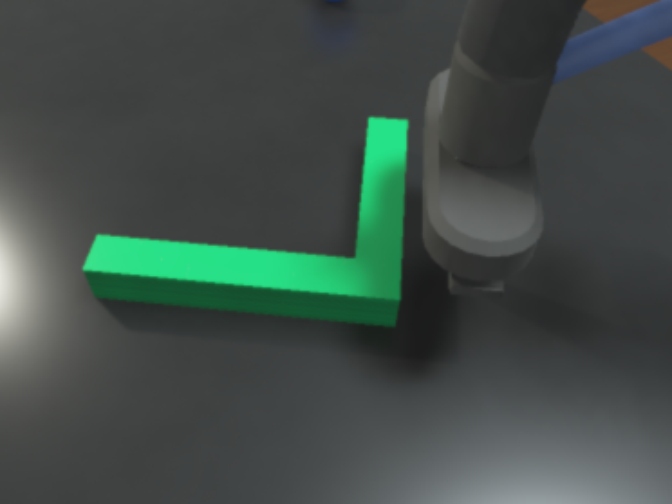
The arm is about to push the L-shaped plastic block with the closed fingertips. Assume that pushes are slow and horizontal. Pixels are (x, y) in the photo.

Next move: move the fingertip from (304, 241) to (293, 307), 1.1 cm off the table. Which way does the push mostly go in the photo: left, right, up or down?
down

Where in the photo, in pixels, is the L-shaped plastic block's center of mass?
(305, 243)

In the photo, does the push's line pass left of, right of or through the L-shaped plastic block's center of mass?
Through it

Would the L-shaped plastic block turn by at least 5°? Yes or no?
No
